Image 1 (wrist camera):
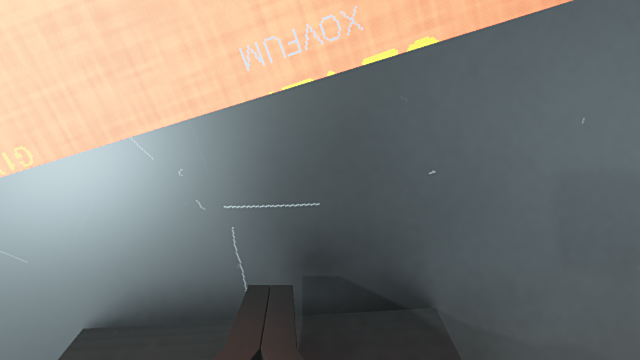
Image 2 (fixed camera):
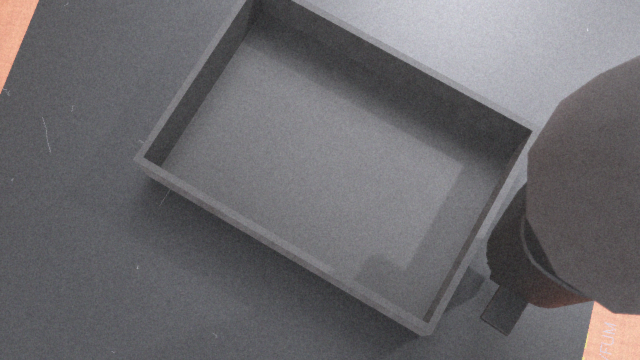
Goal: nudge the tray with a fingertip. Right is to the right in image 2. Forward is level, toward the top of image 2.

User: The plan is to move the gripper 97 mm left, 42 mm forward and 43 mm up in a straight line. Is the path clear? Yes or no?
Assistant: No
